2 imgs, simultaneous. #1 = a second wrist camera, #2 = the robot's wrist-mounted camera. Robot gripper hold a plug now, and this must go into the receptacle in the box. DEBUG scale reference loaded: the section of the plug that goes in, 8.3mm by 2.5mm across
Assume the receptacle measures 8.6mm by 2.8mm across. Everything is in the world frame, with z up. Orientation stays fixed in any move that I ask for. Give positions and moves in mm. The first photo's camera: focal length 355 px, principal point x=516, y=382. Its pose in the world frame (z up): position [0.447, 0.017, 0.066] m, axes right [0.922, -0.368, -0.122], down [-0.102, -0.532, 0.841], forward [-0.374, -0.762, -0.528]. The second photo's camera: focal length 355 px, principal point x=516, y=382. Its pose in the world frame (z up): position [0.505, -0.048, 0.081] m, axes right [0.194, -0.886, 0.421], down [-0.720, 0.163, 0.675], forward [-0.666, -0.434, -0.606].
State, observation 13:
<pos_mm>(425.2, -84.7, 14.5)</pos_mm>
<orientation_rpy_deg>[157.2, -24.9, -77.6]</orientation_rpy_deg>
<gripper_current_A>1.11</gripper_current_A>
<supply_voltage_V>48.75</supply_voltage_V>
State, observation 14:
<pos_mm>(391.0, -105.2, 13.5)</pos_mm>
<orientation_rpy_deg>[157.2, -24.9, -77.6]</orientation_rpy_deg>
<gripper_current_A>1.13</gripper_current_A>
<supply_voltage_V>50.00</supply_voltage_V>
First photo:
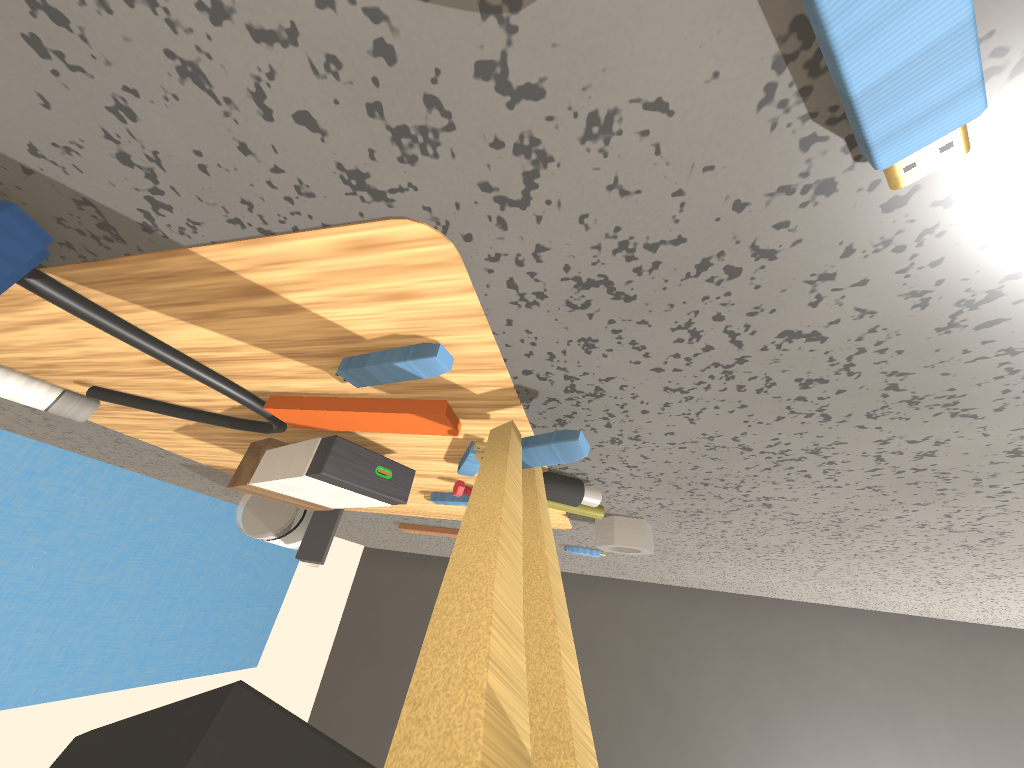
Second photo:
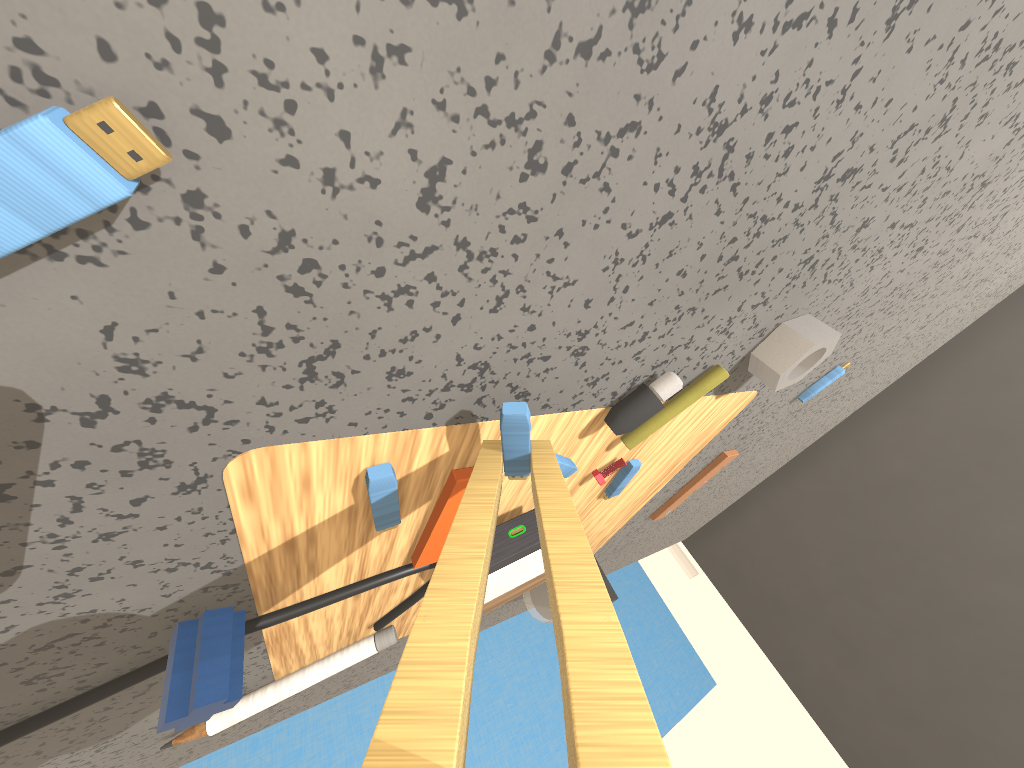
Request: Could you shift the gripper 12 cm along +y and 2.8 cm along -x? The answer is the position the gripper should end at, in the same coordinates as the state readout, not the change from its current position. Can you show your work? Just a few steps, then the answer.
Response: Now at (391.0, -105.2, 13.5)
Move by (-28.0, 120.0, 0.0)
x: 391.0 - 28.0 = 363.0
y: -105.2 + 120.0 = 14.8
z: 13.5 + 0.0 = 13.5
Answer: (363.0, 14.8, 13.5)
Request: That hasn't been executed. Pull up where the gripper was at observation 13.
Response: (425.2, -84.7, 14.5)
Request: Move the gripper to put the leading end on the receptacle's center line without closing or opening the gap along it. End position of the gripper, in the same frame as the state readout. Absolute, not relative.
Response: (391.0, -105.2, 13.6)
